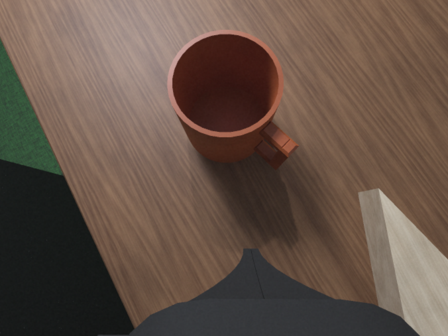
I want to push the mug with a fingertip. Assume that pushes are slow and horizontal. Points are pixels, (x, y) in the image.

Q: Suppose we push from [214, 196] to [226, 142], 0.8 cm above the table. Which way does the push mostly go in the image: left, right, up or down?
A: up

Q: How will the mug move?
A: It slides along with almost no turn.
